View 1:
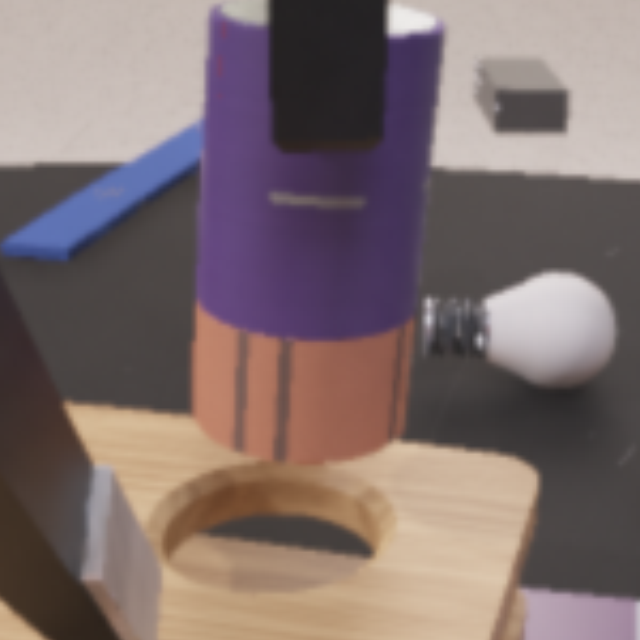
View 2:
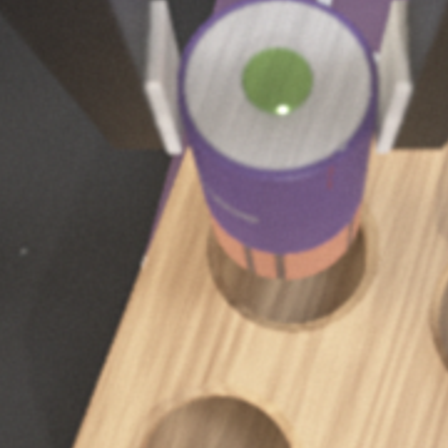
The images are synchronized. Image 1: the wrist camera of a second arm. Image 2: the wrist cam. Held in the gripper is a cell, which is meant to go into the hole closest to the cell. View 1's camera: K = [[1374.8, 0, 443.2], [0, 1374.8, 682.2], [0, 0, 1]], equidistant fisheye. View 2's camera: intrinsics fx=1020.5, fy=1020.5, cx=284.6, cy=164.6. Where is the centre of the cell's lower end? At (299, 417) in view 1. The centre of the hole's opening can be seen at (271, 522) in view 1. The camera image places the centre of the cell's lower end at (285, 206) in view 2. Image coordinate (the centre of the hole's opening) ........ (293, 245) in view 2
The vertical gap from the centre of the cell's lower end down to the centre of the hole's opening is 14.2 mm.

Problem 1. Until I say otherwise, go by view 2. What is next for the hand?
Swing the cell's upper end 4° toward the bottom of the picture, pivoting on its bottom. Shift the cell 1.5 mm to the right and 3.9 mm toward the bottom of the picture. Then guide it straight in.
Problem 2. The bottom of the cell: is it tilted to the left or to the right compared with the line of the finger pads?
Right
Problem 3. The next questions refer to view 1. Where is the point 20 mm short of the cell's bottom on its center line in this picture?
(309, 264)
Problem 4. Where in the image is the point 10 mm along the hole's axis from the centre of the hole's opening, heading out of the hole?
(268, 453)
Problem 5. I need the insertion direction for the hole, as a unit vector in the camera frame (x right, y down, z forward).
[-0.04, 0.78, 0.62]
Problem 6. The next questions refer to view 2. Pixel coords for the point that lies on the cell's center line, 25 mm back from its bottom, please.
(282, 154)
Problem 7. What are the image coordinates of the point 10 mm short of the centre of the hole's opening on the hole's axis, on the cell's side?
(294, 233)
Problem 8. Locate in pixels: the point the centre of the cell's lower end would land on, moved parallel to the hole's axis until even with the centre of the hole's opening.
(285, 225)
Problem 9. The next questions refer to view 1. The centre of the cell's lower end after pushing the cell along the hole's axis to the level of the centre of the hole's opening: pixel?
(301, 515)
